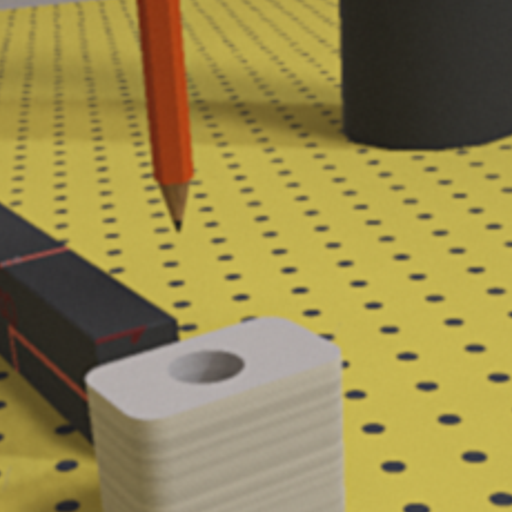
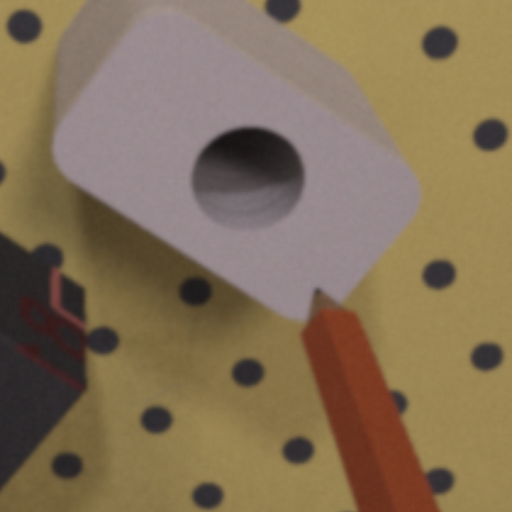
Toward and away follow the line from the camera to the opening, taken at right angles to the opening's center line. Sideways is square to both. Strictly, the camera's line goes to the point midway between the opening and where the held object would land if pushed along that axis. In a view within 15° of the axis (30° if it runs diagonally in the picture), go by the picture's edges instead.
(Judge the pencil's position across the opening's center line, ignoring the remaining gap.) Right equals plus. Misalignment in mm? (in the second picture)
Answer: 3.5 mm
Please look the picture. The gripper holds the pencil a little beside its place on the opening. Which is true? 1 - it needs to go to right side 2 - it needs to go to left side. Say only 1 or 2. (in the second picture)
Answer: 2
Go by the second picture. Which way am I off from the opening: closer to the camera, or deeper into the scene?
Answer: Deeper into the scene.
